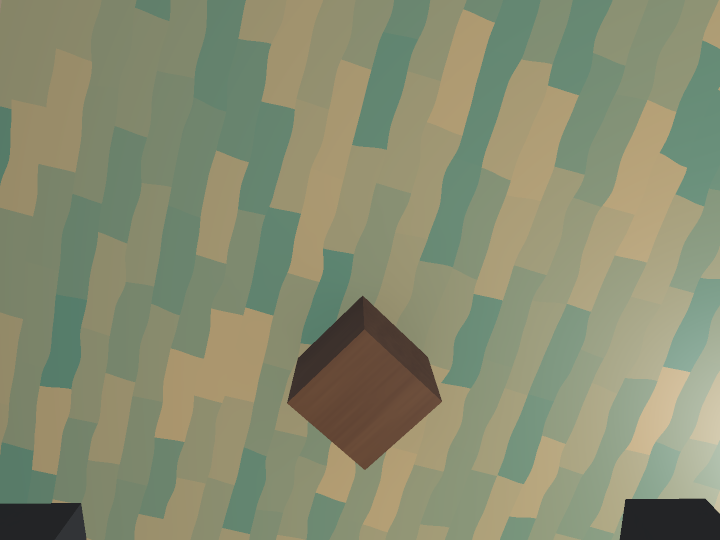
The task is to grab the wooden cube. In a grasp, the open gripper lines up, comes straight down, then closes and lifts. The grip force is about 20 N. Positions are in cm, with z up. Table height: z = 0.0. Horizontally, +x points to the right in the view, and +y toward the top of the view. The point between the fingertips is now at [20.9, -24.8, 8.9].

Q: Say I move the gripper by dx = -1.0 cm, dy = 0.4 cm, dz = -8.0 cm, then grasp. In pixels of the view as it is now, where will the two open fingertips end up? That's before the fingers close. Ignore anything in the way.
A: [181, 320] and [459, 319]

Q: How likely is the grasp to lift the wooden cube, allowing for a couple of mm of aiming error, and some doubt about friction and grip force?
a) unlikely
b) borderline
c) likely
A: a
